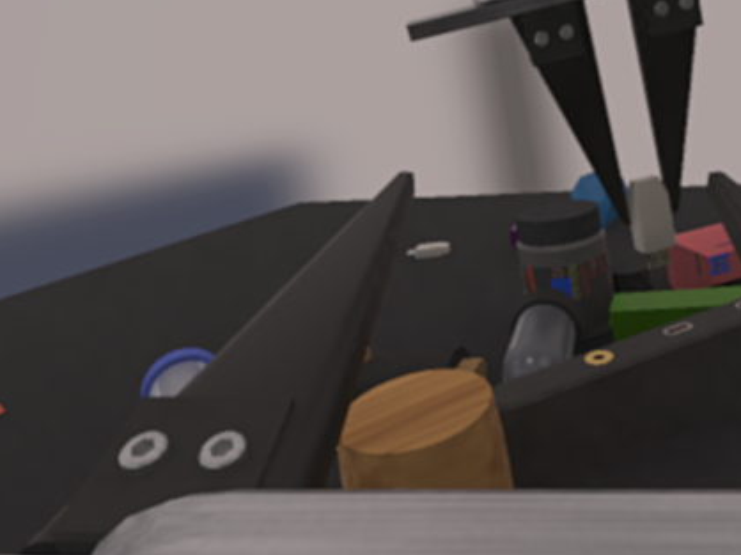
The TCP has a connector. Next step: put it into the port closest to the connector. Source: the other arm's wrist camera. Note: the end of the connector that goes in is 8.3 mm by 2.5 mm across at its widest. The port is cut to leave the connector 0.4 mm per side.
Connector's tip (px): (659,266)
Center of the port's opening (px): (677,328)
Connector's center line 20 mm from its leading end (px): (649,211)
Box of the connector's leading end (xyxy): [648, 263, 670, 270]
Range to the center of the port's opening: 24.8 cm
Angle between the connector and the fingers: 9°
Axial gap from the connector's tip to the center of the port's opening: 24 mm
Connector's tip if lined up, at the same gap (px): (668,263)
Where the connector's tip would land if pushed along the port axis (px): (668,332)
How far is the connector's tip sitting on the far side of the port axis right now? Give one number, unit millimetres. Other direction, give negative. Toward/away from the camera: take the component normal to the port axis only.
-2
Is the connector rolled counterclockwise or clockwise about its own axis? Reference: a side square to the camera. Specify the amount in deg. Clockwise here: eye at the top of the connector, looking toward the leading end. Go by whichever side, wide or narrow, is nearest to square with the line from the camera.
Hard to tell from this view: probably between 16° counterclockwise and 51° counterclockwise. I'd look again from closer, or from another side.
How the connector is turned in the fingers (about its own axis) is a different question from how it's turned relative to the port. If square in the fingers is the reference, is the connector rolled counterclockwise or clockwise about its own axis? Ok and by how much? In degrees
Can't tell exactly from this view: somewhere between 16° clockwise and 18° counterclockwise. I'd look again from closer, or from another side.
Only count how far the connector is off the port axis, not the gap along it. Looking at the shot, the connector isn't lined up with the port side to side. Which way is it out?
Left
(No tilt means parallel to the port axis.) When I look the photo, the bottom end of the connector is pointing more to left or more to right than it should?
right
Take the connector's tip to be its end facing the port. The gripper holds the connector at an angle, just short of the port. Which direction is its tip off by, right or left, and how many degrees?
Right, 2 degrees
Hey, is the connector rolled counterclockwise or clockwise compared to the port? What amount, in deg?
Unclear from this view: somewhere between 21° clockwise and 13° counterclockwise. A closer look or another angle would help.
